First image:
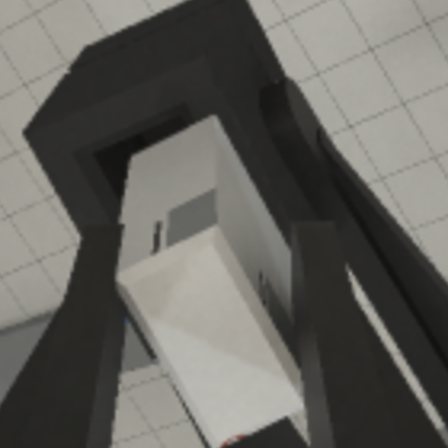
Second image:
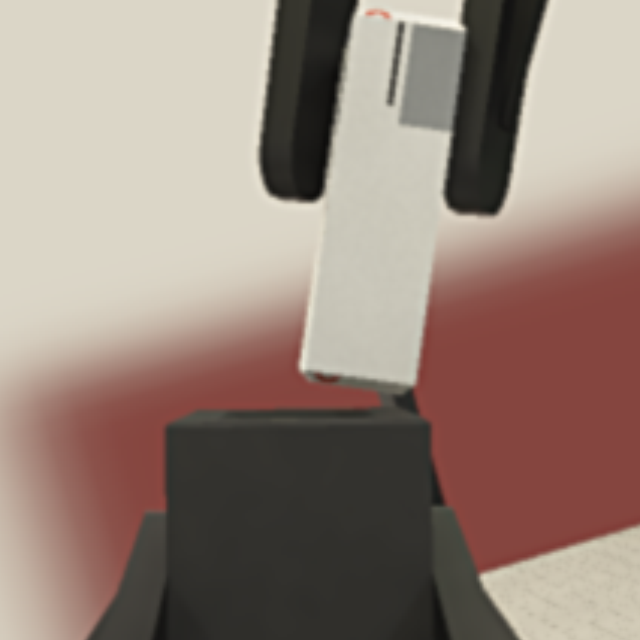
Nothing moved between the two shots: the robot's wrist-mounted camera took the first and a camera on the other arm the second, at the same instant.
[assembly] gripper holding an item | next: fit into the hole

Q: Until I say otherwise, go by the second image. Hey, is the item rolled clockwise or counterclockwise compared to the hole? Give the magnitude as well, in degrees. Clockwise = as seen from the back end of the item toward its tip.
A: Counterclockwise, 1 deg
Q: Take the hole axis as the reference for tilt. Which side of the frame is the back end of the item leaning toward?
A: Right
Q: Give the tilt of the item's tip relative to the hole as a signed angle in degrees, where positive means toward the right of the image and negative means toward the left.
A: -9°
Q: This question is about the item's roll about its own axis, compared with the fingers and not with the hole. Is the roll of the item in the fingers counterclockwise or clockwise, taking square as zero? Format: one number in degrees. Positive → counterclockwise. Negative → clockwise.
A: 28
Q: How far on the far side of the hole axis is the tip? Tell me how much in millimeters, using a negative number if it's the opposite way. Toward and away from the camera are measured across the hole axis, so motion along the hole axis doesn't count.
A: 0.3
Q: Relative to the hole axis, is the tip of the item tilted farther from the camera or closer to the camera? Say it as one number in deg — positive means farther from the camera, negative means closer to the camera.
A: 0
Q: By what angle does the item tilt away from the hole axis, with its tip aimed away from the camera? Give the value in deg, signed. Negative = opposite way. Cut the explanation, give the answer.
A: 0
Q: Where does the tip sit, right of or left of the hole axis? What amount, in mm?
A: Right, 5.2 mm
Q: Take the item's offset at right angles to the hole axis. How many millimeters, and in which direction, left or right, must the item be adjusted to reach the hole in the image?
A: 5.2 mm, left
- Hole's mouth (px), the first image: (174, 214)
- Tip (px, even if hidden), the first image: (213, 204)
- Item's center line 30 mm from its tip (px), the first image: (214, 327)
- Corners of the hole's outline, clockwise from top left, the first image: (89, 158), (179, 119), (259, 269), (170, 304)
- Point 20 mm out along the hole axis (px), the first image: (141, 302)
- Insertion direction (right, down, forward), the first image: [0.12, -0.33, 0.94]
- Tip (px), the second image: (351, 386)
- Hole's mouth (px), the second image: (297, 413)
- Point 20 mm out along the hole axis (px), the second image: (294, 202)
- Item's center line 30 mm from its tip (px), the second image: (396, 73)
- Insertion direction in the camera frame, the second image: [0.02, 1.00, 0.02]
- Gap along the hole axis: 2.5 mm
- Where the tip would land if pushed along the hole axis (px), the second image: (351, 412)
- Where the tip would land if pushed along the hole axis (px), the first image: (216, 195)
